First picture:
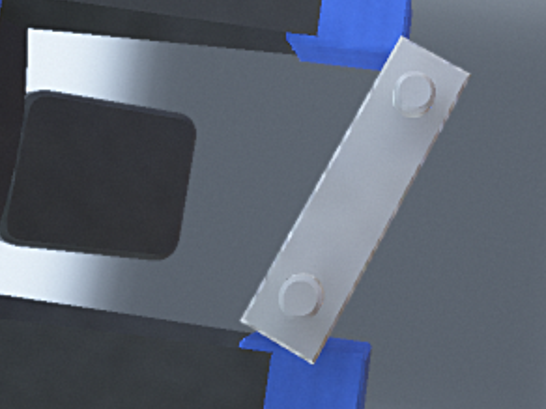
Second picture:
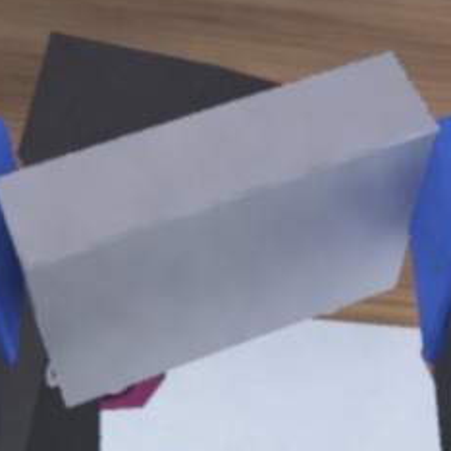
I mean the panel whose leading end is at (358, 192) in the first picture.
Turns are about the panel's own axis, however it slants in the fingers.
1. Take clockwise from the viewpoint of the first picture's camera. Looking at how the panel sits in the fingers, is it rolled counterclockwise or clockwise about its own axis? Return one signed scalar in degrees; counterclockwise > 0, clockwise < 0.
-22
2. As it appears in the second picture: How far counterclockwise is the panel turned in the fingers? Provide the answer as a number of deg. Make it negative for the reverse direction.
22
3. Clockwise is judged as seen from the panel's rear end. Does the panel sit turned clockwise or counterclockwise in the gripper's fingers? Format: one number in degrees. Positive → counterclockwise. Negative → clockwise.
22
